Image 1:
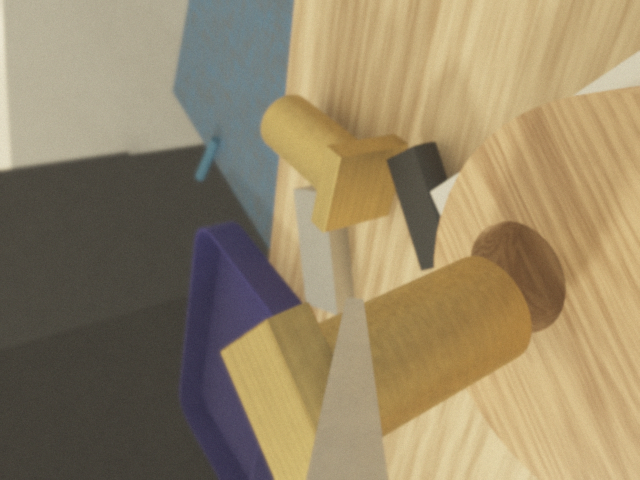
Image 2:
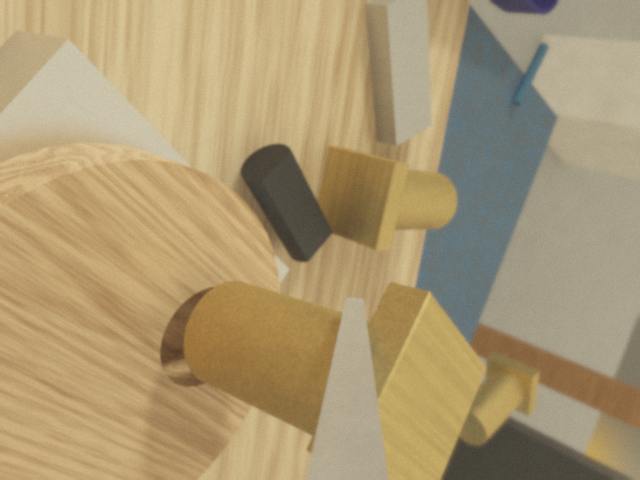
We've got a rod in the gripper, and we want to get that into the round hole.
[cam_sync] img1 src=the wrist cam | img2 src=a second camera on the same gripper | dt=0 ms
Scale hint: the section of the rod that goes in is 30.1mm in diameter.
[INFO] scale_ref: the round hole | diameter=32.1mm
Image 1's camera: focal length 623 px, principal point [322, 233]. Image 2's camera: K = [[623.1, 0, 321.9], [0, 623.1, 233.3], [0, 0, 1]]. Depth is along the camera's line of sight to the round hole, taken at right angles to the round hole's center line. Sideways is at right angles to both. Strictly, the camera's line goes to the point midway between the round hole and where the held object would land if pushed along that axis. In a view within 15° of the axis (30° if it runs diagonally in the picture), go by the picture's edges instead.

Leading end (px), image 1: [486, 308]
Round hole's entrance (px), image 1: [514, 277]
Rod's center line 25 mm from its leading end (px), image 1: [417, 344]
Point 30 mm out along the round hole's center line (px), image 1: [437, 307]
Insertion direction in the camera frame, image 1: [0.81, -0.21, 0.55]
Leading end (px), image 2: [227, 332]
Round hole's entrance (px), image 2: [206, 337]
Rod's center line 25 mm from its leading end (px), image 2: [289, 357]
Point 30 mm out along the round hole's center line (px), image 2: [273, 379]
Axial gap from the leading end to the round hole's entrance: 11 mm
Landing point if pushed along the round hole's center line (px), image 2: [204, 318]
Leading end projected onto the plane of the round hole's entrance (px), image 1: [511, 297]
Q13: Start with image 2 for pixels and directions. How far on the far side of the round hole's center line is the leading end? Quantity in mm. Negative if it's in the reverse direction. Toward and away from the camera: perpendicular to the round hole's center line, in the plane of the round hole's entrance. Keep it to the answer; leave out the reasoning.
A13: -5
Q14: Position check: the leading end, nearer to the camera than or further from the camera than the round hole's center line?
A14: Nearer
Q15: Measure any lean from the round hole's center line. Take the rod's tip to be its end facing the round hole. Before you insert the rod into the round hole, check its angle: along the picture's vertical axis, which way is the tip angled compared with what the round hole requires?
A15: Down
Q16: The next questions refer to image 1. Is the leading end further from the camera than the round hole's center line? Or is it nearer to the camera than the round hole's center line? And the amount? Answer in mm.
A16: 4 mm further
